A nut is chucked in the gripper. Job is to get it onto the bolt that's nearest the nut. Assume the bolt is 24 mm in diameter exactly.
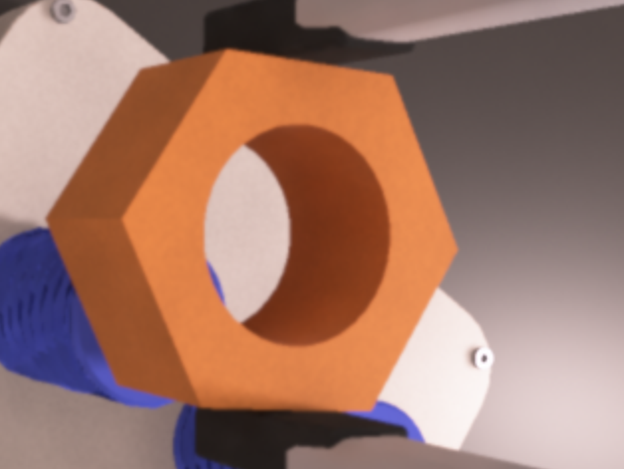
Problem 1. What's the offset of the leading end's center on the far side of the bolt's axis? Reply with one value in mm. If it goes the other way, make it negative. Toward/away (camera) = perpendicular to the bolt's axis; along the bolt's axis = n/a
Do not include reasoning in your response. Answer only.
1.0
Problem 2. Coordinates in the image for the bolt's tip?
[153, 319]
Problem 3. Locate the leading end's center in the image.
[206, 232]
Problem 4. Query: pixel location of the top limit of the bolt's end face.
[160, 236]
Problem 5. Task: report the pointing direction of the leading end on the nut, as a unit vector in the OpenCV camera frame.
[-0.42, 0.01, 0.91]
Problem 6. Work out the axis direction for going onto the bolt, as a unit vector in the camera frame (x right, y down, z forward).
[-0.42, 0.01, 0.91]
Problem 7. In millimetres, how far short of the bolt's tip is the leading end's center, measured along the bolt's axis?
10.1 mm
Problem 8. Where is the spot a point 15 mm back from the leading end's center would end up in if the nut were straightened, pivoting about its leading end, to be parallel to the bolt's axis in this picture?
[273, 234]
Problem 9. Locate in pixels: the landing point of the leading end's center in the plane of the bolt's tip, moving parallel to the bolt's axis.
[167, 232]
